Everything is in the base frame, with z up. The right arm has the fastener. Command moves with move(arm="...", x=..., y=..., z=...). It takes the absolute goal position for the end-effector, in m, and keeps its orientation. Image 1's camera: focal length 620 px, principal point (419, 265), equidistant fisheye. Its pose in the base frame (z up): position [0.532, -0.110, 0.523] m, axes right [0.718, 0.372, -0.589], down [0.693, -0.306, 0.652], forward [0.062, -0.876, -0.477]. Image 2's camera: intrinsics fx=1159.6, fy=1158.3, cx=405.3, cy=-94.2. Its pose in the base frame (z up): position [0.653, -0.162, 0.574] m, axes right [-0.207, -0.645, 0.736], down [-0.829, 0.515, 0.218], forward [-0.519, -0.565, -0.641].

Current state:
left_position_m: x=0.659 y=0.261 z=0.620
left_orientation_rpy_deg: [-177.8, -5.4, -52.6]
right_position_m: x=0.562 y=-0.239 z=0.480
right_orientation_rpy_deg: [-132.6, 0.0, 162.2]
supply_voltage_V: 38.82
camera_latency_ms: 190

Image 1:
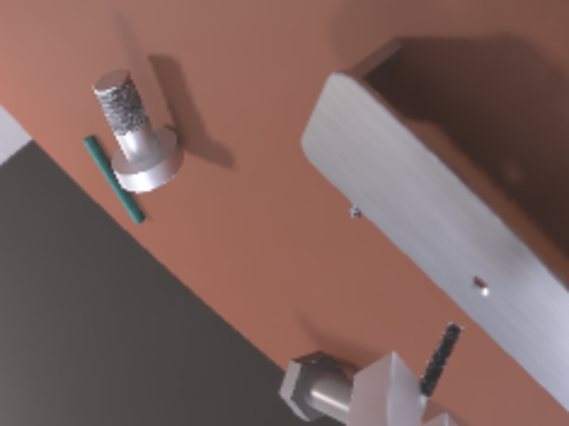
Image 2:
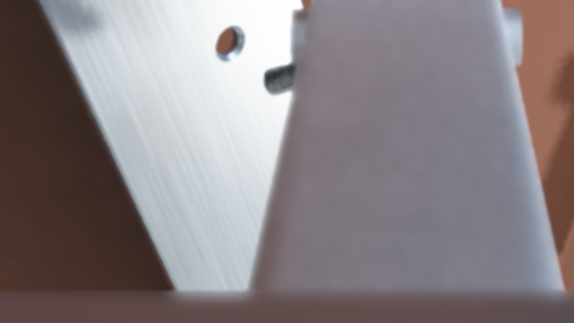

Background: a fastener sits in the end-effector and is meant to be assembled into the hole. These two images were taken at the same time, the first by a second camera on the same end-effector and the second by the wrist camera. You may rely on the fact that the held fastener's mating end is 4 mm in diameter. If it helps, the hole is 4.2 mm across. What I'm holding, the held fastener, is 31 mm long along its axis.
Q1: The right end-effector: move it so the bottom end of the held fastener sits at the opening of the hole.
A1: move(arm="right", x=0.561, y=-0.243, z=0.467)
